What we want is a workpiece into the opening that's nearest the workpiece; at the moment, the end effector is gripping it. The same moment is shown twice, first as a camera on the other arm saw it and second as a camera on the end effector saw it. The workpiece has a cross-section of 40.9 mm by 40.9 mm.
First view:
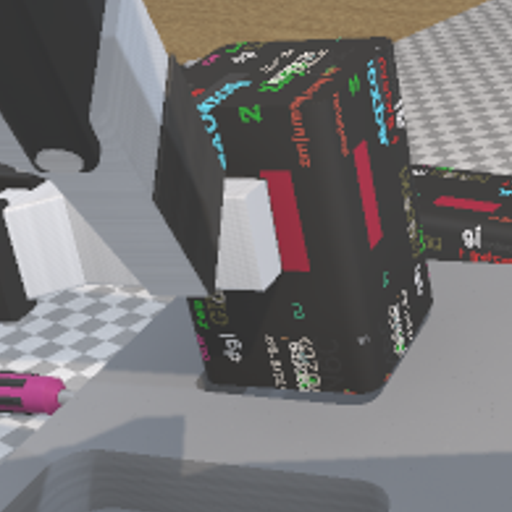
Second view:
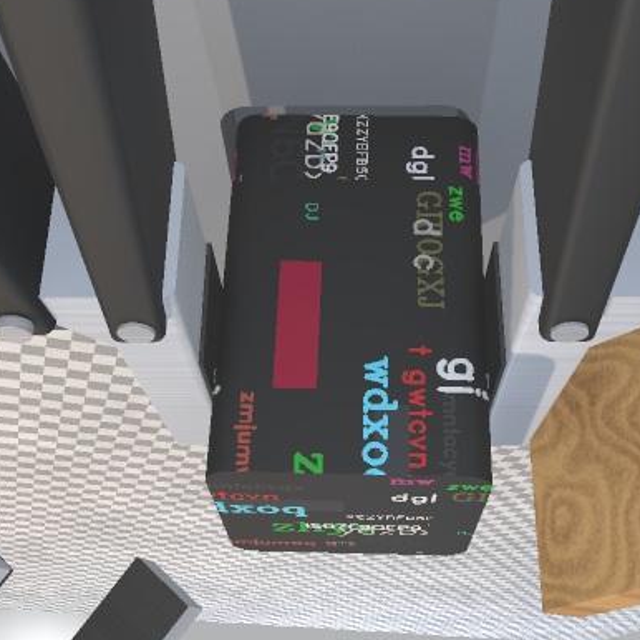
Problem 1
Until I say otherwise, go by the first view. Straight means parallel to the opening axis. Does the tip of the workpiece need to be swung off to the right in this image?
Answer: No.
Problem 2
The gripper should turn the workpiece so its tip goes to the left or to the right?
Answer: So the tip goes to the left.
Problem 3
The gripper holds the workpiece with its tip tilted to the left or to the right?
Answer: The tip is tilted to the right.
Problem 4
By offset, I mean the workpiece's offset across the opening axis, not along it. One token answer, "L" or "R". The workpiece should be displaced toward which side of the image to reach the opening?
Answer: L
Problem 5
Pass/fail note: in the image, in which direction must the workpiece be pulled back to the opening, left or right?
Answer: Left
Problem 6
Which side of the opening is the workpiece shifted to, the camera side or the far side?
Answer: The far side, 1.3 mm.
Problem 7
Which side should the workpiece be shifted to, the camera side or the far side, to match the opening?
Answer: The camera side, 1.3 mm.
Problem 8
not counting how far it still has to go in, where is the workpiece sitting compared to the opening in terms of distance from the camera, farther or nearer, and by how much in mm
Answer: farther, 1.3 mm
